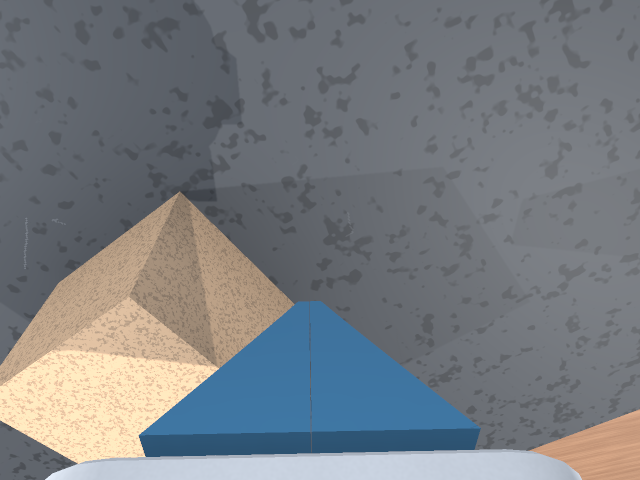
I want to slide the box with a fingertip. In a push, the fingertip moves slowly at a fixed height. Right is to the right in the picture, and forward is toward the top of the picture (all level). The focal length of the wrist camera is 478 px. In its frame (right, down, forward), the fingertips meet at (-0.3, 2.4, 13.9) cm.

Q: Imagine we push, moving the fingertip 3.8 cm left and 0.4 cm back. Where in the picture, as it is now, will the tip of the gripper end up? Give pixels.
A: (180, 335)

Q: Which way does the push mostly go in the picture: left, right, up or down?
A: left

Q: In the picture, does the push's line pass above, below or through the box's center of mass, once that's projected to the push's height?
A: Above it

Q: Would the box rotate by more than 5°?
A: Yes.

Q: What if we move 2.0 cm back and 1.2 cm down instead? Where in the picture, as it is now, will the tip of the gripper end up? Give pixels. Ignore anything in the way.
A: (310, 342)

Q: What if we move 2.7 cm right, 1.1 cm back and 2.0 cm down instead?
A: (390, 305)

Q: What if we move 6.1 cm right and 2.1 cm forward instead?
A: (533, 261)

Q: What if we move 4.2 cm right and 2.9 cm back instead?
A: (438, 387)

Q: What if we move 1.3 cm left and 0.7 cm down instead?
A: (267, 306)

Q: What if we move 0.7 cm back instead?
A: (310, 339)

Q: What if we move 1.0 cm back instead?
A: (310, 345)
